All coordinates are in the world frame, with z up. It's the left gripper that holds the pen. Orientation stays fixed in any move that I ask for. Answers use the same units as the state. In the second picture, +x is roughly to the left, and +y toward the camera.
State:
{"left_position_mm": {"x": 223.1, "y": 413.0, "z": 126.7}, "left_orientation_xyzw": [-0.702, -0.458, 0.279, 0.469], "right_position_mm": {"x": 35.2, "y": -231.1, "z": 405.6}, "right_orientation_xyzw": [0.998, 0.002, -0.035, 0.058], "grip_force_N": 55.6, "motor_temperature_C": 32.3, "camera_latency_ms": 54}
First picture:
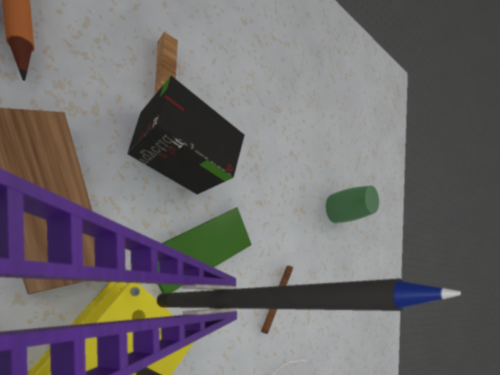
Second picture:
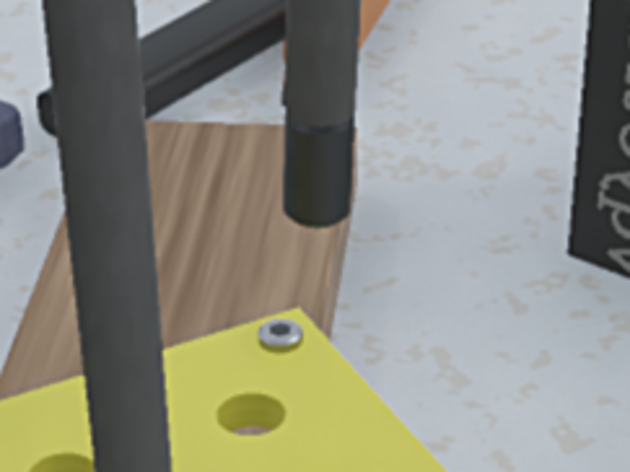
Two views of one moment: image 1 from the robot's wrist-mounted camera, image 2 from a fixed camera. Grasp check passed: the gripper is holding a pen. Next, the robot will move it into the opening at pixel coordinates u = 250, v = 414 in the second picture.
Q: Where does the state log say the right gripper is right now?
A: {"x": 35.2, "y": -231.1, "z": 405.6}
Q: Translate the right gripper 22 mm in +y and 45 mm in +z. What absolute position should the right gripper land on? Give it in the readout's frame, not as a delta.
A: {"x": 35.2, "y": -209.1, "z": 450.6}
